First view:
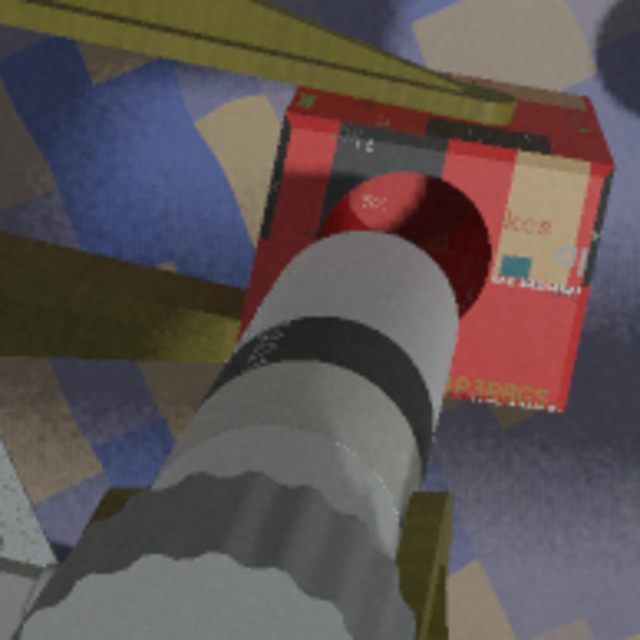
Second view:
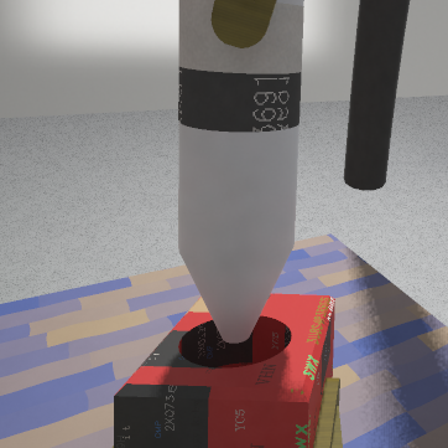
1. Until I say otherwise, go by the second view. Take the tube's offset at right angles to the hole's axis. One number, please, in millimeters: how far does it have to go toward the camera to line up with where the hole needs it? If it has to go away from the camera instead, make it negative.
-2.2 mm
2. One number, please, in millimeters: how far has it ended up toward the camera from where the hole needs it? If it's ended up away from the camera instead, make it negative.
+2.2 mm
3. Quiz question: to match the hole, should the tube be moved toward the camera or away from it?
Away from it
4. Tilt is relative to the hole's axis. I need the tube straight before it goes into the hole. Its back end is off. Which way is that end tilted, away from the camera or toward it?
Toward the camera.
